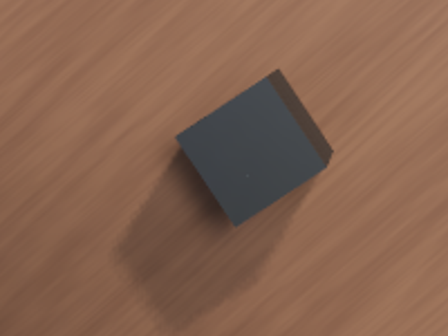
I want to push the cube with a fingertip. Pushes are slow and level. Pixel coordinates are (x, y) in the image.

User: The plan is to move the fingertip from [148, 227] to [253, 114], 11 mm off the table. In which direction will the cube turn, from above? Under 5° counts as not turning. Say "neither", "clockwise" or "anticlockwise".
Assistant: clockwise
